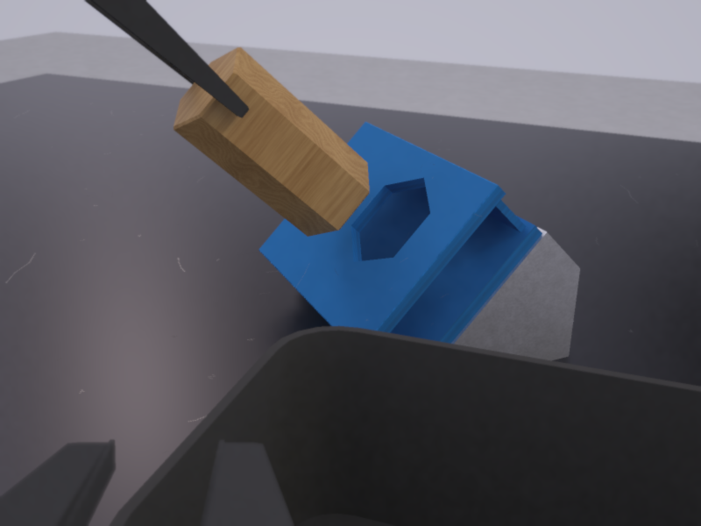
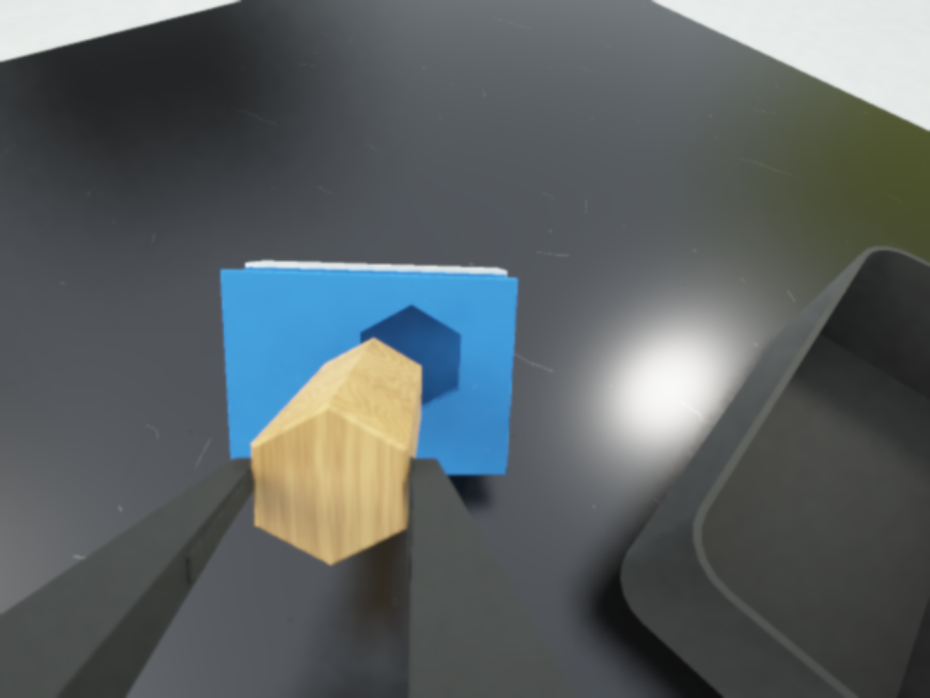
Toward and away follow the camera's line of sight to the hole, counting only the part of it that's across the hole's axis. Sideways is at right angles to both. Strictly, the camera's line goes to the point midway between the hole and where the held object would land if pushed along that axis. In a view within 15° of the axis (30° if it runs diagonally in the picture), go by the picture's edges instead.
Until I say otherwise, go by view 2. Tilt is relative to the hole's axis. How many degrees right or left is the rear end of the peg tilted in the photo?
3° left.

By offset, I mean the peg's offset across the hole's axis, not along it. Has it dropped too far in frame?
Yes

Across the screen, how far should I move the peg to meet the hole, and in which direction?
12.5 mm to the right

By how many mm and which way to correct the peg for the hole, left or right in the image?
12.5 mm right

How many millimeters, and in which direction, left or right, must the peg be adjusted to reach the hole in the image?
12.5 mm, right
